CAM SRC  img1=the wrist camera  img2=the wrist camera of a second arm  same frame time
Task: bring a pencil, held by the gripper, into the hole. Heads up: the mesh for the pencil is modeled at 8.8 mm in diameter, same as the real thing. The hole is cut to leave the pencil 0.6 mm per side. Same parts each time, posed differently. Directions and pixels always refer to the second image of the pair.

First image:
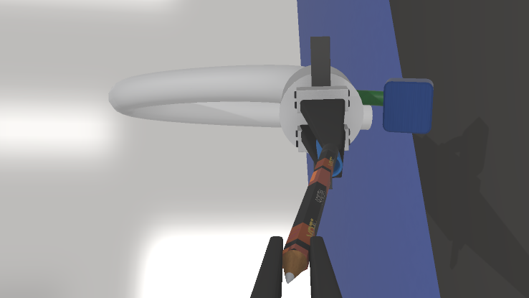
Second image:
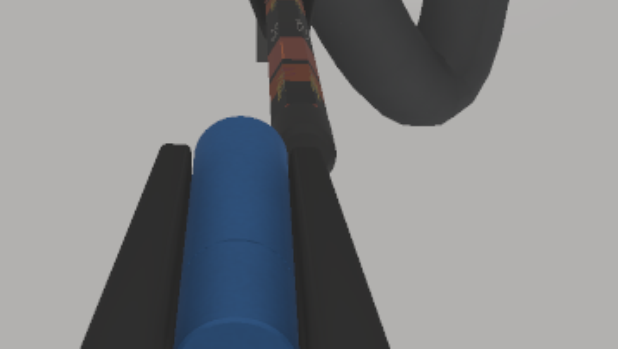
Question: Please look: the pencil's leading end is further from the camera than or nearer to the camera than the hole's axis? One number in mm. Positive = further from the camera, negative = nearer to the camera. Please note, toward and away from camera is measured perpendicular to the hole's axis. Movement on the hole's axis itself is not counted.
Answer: 0.7
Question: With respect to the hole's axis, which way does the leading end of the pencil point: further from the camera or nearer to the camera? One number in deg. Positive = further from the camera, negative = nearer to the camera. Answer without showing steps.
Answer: -9
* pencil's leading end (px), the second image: (304, 156)
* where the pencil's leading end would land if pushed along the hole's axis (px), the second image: (305, 160)

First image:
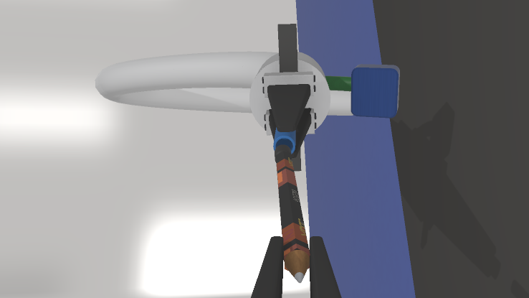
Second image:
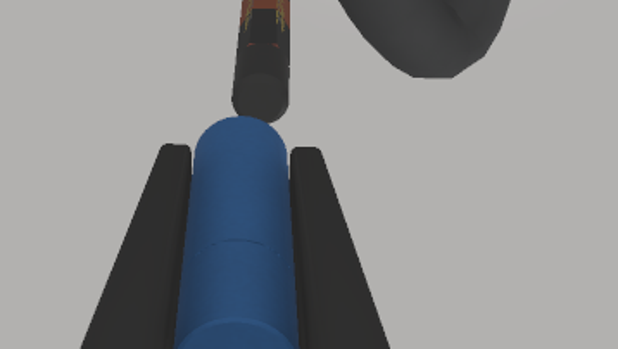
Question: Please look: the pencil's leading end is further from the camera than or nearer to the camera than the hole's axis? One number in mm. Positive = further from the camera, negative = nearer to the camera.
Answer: 0.3
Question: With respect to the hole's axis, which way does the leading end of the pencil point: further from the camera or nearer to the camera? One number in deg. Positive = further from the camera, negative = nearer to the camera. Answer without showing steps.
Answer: 4
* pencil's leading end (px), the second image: (260, 102)
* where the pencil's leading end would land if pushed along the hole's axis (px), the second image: (261, 159)

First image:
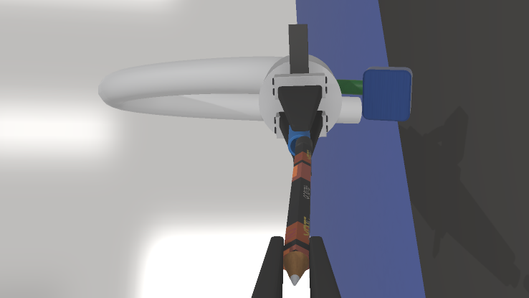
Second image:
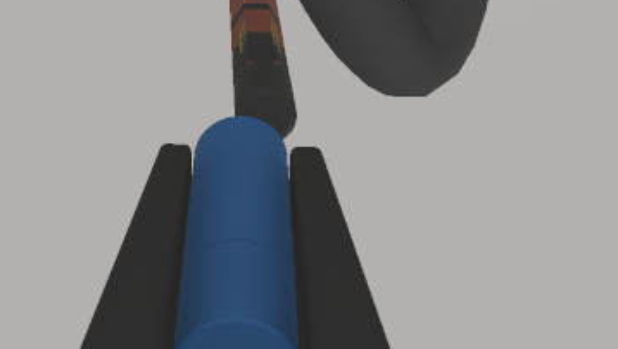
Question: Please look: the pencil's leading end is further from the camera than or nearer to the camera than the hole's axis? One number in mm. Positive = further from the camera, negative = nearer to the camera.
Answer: -2.5
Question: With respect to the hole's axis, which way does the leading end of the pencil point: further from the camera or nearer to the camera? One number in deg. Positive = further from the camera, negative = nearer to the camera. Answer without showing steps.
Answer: -2
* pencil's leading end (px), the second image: (266, 119)
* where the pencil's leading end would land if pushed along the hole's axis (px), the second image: (266, 140)

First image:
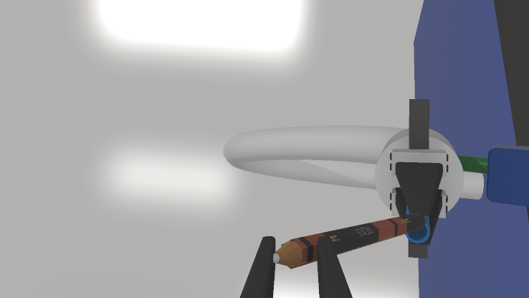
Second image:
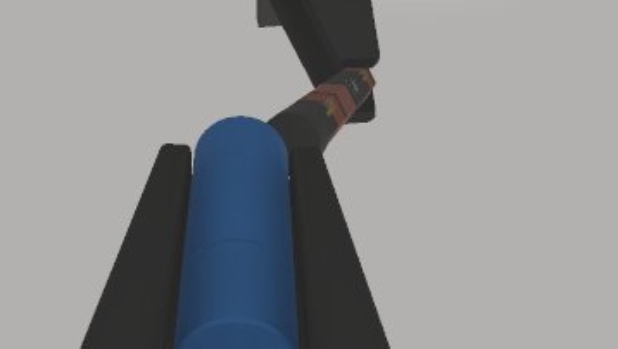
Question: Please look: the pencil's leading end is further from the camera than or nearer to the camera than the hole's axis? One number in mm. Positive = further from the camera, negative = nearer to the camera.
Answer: 0.4
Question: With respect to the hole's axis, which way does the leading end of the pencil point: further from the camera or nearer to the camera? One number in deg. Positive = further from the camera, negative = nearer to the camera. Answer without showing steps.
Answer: -20
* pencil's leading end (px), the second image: (288, 145)
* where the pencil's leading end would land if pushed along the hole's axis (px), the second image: (289, 159)

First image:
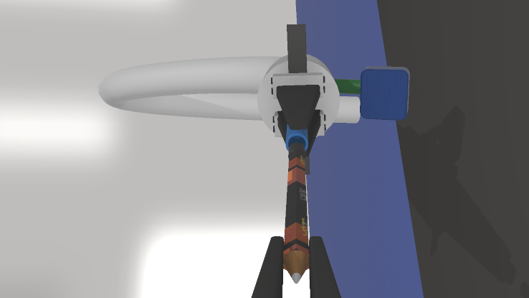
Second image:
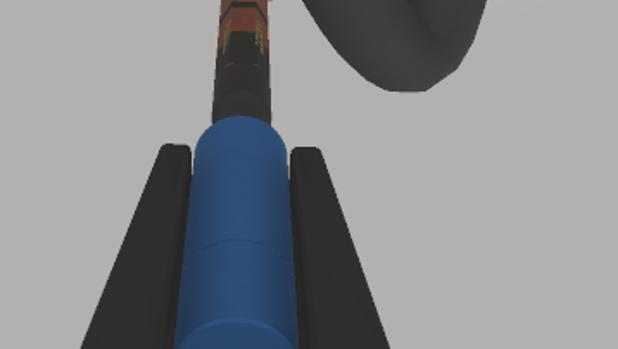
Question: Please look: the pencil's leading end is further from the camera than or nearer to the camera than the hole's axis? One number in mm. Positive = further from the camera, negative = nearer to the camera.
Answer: 0.0
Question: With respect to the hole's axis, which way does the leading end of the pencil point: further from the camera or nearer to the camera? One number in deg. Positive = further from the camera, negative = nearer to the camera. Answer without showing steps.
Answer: 0
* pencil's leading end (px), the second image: (241, 121)
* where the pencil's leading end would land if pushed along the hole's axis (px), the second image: (240, 157)
